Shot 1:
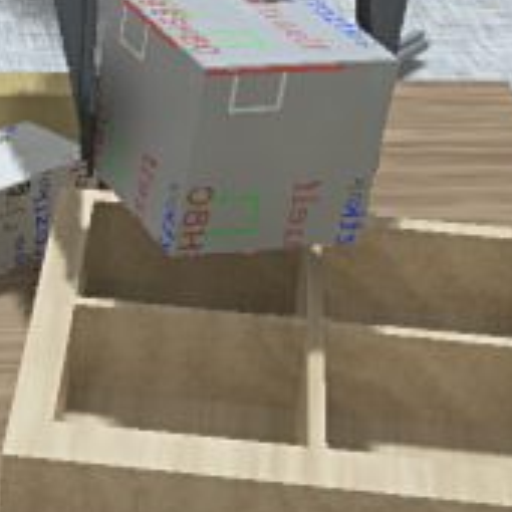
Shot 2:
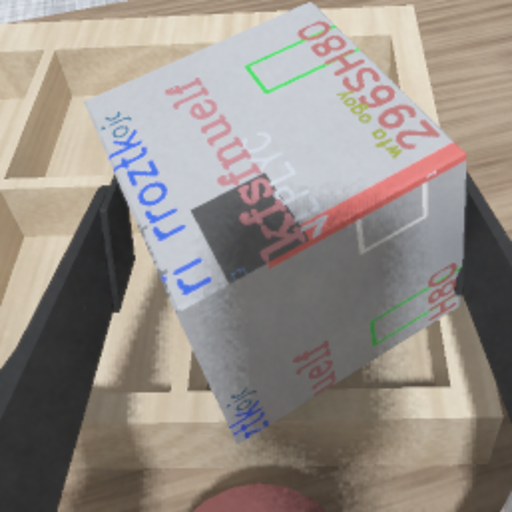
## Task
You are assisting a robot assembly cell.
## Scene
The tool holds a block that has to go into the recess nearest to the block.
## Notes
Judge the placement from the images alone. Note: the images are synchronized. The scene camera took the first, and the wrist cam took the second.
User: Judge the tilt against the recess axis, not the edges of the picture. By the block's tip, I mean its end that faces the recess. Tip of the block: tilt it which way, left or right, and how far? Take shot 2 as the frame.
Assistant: 4.3° to the left
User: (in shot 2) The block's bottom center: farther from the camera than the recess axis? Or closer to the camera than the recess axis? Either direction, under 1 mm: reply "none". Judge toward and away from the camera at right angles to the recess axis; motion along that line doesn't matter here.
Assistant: Closer
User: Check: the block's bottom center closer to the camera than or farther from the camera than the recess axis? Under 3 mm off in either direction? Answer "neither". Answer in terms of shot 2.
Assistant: Closer
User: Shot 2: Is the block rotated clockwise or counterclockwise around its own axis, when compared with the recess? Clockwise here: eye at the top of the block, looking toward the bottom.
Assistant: Counterclockwise
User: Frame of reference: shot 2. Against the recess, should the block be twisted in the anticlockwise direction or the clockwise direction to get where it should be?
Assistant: clockwise
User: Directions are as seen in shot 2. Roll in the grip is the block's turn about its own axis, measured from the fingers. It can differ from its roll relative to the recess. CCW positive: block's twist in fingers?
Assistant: +25.7°
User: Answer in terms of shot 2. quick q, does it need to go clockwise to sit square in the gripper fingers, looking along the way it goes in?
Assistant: yes
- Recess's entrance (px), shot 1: (195, 256)
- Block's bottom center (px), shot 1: (218, 203)
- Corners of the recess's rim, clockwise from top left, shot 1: (93, 199), (306, 219), (307, 319), (75, 296)
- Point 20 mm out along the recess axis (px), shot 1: (202, 184)
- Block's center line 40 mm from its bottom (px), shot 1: (247, 55)
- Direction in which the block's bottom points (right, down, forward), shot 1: [-0.12, 0.86, 0.50]
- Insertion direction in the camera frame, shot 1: [-0.04, 0.87, 0.49]
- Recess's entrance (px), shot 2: (314, 270)
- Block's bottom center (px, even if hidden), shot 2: (293, 272)
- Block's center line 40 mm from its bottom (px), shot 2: (265, 156)
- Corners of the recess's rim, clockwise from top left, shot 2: (210, 182), (415, 175), (450, 387), (187, 391)
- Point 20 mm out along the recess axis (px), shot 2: (311, 221)
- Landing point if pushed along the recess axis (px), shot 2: (296, 300)
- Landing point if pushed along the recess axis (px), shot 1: (214, 245)
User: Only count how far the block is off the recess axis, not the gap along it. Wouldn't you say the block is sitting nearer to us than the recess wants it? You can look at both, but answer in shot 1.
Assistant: No
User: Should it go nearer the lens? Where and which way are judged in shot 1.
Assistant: Yes
